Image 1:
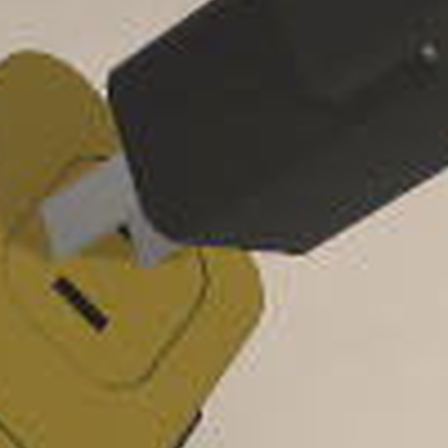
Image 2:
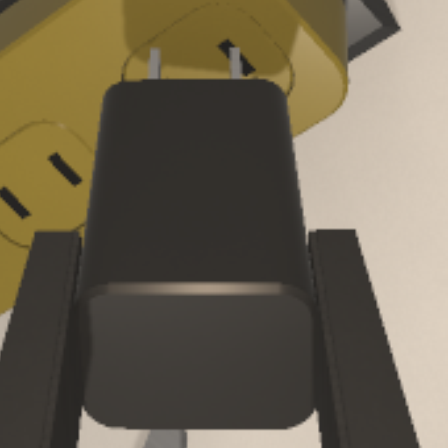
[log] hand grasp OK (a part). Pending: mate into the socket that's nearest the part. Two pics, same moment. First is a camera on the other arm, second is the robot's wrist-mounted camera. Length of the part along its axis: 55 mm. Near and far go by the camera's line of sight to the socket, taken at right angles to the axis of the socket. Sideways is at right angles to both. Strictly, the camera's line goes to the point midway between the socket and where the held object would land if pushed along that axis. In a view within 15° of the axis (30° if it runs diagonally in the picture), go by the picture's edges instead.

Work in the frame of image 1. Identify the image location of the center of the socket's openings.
x=107, y=269
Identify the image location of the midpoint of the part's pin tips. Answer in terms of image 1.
x=93, y=238
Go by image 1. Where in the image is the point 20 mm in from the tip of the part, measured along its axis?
x=224, y=153
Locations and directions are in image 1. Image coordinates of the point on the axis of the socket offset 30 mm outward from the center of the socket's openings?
x=281, y=139
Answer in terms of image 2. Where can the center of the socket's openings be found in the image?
x=206, y=77
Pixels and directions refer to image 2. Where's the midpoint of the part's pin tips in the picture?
x=195, y=63
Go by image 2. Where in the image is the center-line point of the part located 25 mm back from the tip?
x=195, y=171
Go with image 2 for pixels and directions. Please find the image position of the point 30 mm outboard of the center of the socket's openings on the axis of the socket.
x=180, y=212
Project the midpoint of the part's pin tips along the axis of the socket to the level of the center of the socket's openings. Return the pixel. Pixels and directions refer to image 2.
x=196, y=60
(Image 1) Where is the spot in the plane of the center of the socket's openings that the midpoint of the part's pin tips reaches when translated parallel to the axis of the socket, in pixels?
x=88, y=242
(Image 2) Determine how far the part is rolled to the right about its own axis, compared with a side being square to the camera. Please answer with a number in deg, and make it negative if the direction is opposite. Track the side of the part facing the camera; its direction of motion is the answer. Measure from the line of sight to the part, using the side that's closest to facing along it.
-2
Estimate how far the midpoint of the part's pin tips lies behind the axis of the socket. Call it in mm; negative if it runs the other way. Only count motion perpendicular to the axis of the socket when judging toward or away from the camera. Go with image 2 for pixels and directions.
-3
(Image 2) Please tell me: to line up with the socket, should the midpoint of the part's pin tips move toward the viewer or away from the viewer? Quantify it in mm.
Away, 3 mm
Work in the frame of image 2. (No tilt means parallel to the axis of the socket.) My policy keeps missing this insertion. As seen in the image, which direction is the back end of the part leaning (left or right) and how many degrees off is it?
Right, 7 degrees
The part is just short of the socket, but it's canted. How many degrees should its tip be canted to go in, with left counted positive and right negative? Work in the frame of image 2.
-7°
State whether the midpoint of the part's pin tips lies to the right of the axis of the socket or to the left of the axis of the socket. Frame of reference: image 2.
Left
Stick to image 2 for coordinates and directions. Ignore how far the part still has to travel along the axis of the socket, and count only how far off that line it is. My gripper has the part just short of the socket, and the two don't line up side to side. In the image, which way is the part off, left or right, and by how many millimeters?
Left, 2 mm
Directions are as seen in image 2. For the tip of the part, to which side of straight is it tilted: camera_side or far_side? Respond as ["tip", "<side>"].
["tip", "far_side"]
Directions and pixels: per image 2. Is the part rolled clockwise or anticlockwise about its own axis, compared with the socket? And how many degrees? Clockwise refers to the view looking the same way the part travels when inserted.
Clockwise, 39°
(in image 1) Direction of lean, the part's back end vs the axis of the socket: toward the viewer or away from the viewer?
Away
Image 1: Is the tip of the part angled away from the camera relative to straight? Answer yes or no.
no
